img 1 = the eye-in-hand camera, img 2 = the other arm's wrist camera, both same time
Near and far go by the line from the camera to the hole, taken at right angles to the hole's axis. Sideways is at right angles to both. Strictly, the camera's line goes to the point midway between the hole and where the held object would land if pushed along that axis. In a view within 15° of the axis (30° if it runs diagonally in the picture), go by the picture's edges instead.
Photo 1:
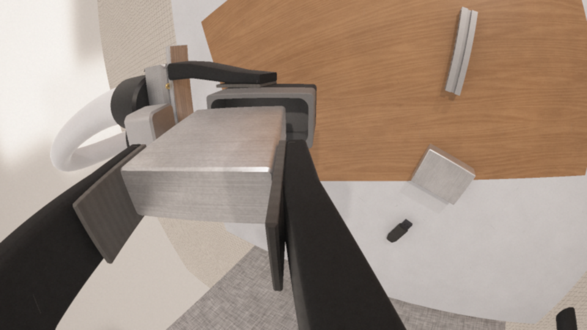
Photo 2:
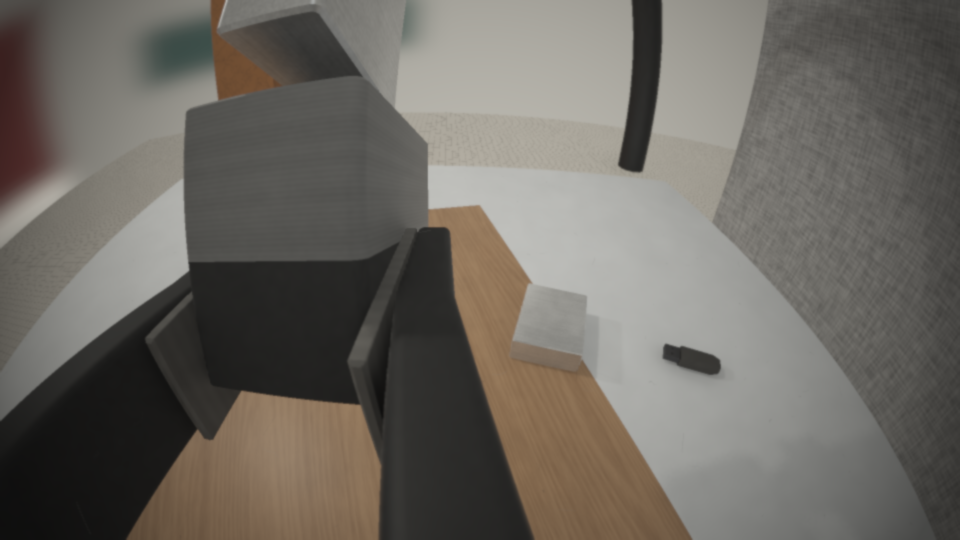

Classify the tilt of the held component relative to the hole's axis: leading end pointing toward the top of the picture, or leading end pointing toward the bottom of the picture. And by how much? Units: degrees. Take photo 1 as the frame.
up, 1 deg
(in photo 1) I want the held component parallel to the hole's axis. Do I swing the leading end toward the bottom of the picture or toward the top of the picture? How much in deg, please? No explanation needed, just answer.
down, 1 deg
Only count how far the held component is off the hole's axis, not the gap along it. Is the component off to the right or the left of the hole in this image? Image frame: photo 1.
The left
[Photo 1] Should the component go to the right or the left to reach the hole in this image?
The right
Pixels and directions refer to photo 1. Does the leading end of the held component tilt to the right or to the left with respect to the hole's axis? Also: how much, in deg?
left, 7 deg
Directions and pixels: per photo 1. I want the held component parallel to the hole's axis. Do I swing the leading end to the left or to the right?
right
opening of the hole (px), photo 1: (257, 120)
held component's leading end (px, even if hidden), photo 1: (239, 123)
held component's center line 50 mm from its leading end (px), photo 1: (202, 178)
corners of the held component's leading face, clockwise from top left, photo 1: (197, 110), (283, 107), (284, 138), (201, 140)
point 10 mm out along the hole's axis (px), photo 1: (251, 126)
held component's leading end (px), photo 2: (323, 82)
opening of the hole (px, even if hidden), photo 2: (337, 127)
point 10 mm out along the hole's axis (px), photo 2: (339, 77)
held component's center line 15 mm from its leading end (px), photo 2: (335, 14)
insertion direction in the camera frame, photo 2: [0.00, 0.98, 0.18]
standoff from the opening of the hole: 6.9 mm
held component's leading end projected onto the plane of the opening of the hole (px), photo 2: (321, 120)
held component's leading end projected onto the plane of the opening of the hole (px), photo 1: (244, 120)
